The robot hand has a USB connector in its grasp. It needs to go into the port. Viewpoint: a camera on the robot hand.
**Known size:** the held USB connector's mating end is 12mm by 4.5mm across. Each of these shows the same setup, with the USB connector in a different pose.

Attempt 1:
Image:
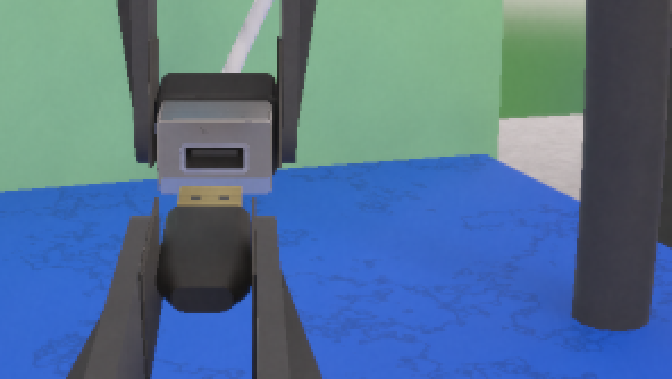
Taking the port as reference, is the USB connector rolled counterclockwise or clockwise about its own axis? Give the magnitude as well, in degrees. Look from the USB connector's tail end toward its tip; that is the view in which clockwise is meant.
0.0°

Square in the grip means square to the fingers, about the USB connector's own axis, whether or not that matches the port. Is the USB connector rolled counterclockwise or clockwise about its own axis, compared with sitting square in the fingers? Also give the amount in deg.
0.0°

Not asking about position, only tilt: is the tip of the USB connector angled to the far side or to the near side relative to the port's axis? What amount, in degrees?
0.0°

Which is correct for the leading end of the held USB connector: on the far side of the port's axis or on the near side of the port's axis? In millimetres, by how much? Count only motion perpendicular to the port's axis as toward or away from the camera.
0.0 mm

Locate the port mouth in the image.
(214, 158)

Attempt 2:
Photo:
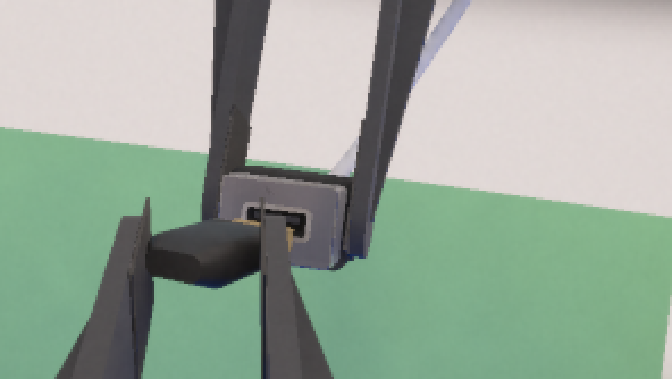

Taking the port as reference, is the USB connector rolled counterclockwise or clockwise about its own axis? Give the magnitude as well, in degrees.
Clockwise, 1.9°

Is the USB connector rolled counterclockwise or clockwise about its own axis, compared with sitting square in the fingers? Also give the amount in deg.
Clockwise, 7.9°

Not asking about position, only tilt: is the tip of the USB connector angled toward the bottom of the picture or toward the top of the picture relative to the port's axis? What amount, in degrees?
Up, 2.7°

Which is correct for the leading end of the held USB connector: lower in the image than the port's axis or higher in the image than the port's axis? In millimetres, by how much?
Lower, 1.7 mm

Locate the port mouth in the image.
(275, 222)
